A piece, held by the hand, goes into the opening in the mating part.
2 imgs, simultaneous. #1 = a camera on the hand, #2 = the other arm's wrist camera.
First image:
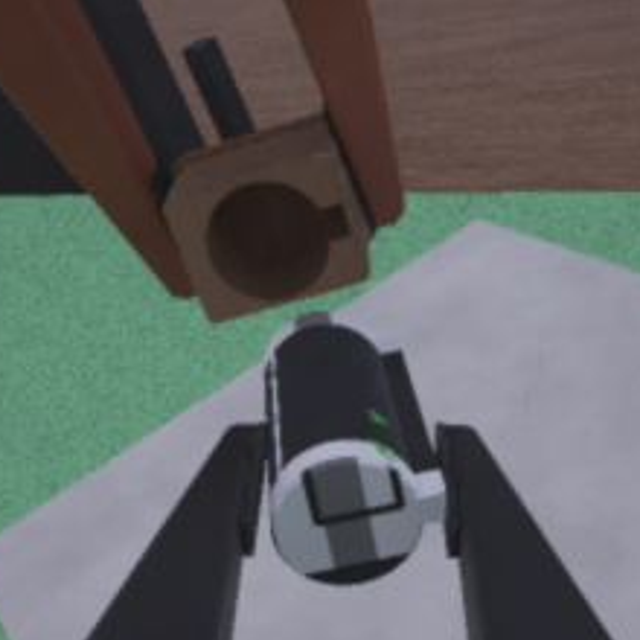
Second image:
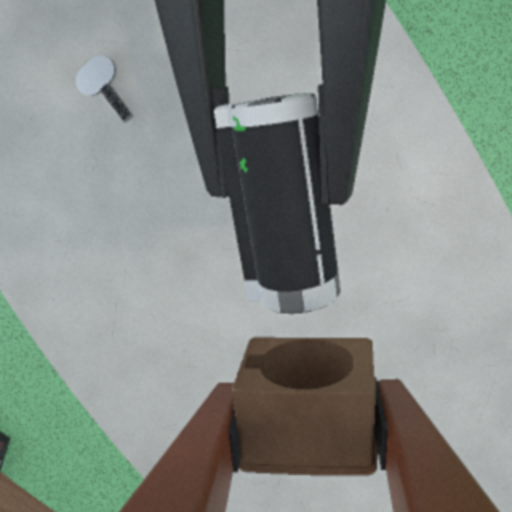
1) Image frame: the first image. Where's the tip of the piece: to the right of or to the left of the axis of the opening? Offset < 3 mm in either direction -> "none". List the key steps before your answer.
Tip at [322, 364], opening at [268, 242]
Gap along the axis ≈ 6.8 mm
Pushed straight in, it lands at [323, 348]
Its miss has a component of 67.8 px to the right
Scale that way ≈ 5.21 px/mm
Offset = 67.8 / 5.21 = 13.0 mm
Answer: Right
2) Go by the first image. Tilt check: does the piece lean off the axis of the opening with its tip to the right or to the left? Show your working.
Tip at [322, 364]
50 mm back along its center line: [344, 504]
If it were straight, that would be at [314, 511]
The difference has a component of 29.0 px to the right
At about 6.58 px/mm, that's 29.0 / 6.58 = 4.4 mm
Its back end leans asin(4.4 / 50) = 5° that way, so its tip points to the left
Answer: Left
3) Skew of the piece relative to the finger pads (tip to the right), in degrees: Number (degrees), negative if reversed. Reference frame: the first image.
-5
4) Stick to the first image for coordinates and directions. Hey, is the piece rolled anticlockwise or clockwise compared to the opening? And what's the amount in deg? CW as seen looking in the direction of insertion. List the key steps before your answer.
Across its tip, its midline runs from [259, 377] to [386, 350]
Matched to the opening, that would run from [261, 383] to [385, 344]
So it's rolled about 6° clockwise
Answer: Clockwise, 6°
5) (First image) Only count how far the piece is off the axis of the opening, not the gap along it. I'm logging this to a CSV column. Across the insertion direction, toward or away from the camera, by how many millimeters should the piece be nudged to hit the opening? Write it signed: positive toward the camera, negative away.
20.5
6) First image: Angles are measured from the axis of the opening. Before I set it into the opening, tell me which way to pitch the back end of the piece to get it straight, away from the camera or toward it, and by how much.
Away from the camera by 2°
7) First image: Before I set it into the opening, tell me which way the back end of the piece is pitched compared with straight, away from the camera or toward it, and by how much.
Toward the camera by 2°
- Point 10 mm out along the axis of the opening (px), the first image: [264, 262]
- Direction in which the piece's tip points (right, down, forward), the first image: [-0.08, -0.48, 0.87]
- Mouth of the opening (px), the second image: [306, 362]
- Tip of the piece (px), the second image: [301, 296]
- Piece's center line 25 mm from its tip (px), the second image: [288, 212]
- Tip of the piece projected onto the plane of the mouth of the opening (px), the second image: [302, 318]
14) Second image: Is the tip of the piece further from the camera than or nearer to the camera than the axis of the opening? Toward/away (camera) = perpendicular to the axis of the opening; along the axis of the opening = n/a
Further
